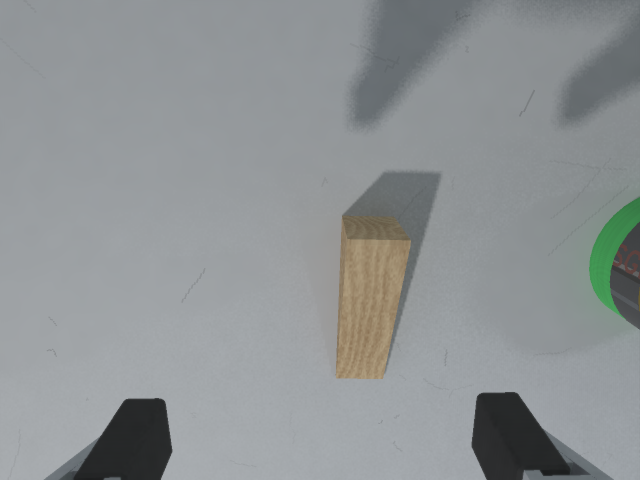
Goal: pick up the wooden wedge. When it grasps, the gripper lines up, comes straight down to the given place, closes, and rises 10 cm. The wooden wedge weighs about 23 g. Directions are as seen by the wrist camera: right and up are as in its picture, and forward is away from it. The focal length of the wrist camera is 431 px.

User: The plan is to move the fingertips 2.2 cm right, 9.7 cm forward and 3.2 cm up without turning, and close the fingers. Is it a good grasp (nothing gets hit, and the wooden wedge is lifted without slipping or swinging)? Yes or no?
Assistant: Yes

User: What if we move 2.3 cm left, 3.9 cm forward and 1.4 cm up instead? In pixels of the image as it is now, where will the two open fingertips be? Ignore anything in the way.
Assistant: (138, 324) and (351, 321)

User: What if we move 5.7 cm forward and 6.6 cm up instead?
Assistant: (227, 163) and (414, 160)

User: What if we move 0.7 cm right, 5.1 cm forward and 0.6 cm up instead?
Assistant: (244, 341) and (438, 337)

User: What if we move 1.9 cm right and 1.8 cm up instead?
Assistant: (256, 342) and (559, 337)

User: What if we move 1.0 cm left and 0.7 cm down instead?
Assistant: (123, 457) and (426, 452)
